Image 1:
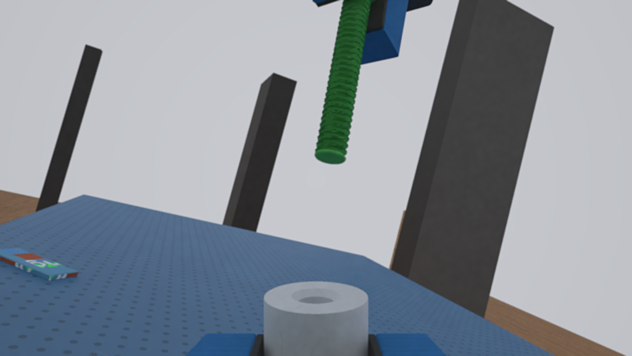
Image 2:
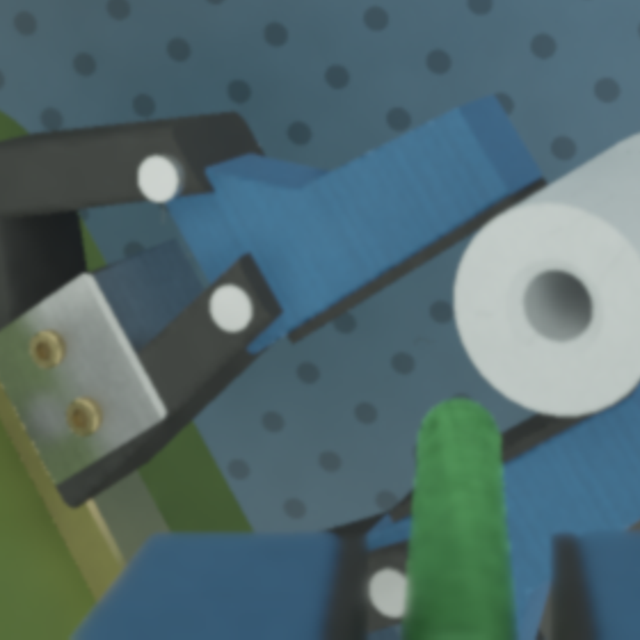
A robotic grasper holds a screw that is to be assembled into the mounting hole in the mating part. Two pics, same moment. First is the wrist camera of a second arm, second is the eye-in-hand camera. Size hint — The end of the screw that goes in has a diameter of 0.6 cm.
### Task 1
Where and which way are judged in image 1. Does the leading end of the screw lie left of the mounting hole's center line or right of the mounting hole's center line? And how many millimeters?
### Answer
Right, 2.5 mm

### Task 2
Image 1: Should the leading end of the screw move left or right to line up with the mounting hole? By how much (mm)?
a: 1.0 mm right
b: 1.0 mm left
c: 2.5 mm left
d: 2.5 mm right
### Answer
c

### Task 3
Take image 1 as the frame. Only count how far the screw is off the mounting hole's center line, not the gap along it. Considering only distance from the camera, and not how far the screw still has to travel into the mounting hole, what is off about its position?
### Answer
It is too close to the camera

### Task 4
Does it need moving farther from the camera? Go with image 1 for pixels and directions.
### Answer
Yes.

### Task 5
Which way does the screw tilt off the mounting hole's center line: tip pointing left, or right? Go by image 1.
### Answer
Left

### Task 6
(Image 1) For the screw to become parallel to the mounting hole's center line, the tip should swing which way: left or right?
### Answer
Right

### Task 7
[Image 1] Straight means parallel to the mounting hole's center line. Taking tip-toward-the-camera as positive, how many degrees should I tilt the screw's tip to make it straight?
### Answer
-19 degrees
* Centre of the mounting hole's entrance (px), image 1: (316, 295)
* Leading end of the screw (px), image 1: (329, 158)
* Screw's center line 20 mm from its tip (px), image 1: (345, 65)
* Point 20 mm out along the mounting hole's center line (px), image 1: (316, 186)
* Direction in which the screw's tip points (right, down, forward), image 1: [-0.17, 0.93, -0.32]
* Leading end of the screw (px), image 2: (459, 437)
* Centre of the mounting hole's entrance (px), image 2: (553, 309)
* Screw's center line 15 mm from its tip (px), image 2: (459, 519)
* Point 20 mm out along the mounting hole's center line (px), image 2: (475, 379)
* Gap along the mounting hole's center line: 25.0 mm
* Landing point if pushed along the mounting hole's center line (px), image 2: (560, 339)
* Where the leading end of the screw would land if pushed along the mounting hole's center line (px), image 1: (329, 297)

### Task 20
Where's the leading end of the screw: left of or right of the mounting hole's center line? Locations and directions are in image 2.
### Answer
Right

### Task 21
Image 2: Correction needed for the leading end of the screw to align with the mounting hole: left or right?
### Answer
Left
